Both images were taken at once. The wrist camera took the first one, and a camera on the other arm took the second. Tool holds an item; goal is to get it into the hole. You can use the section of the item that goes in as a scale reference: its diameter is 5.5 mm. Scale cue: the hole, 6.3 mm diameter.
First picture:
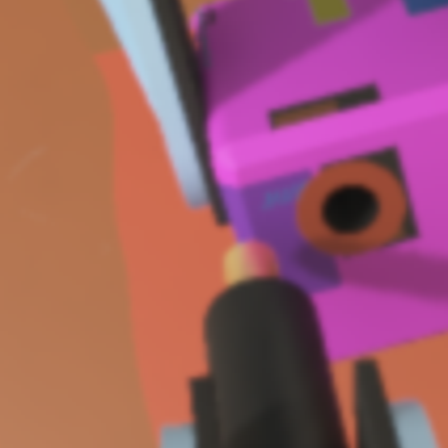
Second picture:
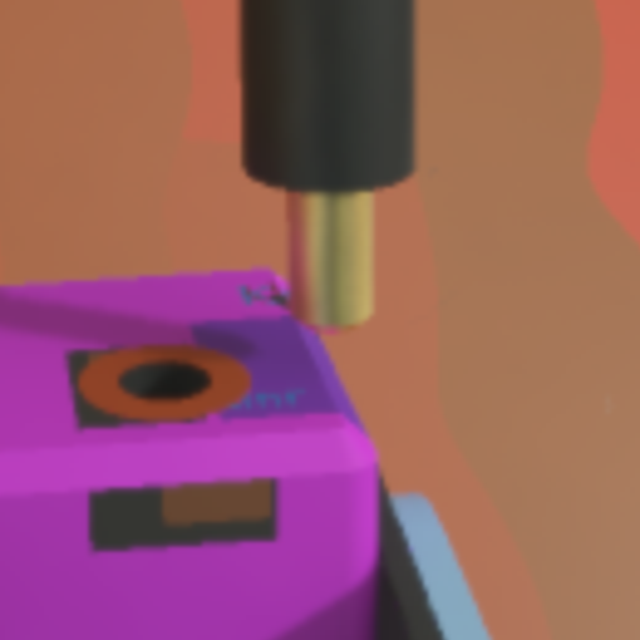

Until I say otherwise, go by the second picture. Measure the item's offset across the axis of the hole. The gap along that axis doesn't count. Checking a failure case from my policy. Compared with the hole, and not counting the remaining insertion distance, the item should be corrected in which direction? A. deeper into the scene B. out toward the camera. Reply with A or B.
B
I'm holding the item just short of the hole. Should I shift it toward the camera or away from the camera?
I should shift it toward the camera.
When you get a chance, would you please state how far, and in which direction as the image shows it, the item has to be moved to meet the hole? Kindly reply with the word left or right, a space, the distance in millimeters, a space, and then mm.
left 11 mm
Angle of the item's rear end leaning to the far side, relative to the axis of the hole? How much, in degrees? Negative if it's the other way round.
0
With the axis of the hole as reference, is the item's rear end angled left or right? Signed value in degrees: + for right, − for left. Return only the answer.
0
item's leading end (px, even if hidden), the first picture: (249, 259)
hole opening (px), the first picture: (350, 209)
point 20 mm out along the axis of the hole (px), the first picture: (384, 325)
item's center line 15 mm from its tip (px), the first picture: (265, 351)
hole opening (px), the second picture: (164, 381)
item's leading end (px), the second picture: (330, 321)
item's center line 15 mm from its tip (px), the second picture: (327, 106)
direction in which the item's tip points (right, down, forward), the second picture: [0.06, 0.96, 0.26]
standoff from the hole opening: 3 mm
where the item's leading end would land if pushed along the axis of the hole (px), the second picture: (330, 366)
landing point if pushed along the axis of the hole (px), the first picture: (246, 242)
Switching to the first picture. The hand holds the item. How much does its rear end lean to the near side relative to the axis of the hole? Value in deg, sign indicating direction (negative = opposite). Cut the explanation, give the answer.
0
